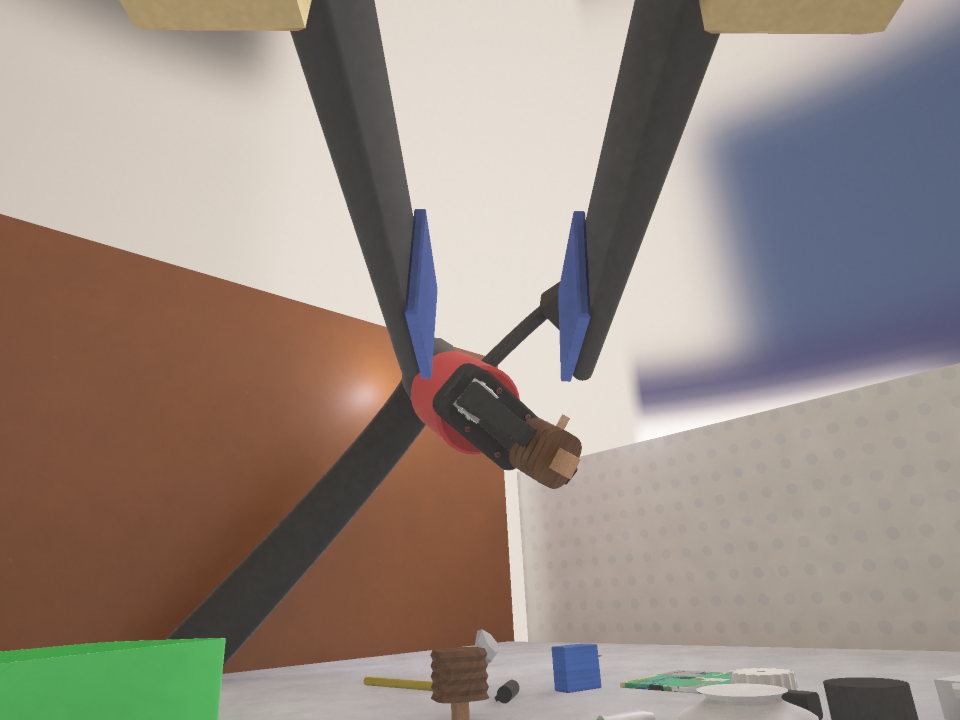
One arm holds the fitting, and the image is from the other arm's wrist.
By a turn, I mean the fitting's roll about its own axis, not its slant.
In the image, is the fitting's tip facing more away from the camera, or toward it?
Toward
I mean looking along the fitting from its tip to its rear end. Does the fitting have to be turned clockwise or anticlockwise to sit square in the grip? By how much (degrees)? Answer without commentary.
11 degrees clockwise
